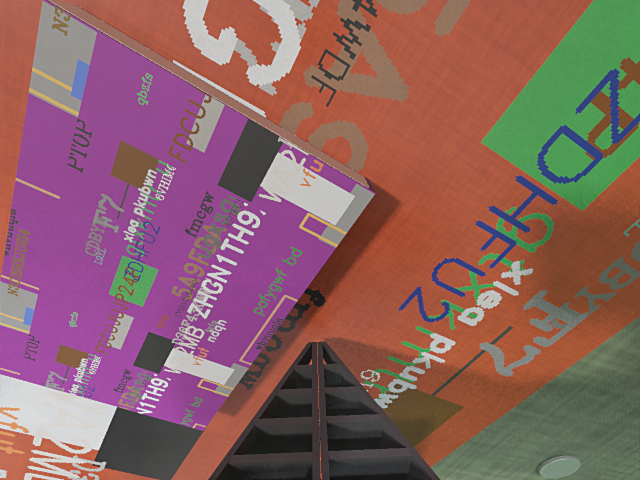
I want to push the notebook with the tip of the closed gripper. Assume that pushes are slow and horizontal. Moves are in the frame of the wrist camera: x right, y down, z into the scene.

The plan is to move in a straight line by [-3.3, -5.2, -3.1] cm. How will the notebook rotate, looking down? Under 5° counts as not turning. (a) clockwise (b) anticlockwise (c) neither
b

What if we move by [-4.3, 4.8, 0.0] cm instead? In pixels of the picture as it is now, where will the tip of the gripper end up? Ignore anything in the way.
[210, 467]

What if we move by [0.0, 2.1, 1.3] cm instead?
[317, 386]
